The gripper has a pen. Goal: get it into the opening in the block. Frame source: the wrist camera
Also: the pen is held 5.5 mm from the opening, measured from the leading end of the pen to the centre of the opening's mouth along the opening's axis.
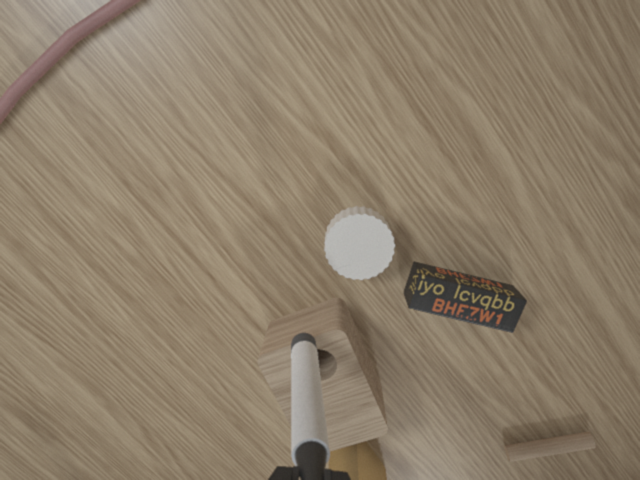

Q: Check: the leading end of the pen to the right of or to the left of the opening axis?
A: left
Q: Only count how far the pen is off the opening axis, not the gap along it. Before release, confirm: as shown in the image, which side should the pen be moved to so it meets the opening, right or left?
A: Right
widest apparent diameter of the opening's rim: 37 px
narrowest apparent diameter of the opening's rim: 31 px
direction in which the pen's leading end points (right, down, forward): [-0.07, -0.23, 0.97]
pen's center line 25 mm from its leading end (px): (305, 374)
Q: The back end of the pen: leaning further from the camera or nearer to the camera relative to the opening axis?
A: nearer
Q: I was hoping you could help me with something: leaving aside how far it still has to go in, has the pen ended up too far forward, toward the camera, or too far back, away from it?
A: forward
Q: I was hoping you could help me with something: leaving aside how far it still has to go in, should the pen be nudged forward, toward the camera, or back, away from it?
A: back
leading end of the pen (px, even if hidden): (303, 342)
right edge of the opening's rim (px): (337, 367)
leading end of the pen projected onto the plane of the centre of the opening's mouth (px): (304, 336)
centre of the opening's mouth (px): (318, 365)
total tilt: 8.2°
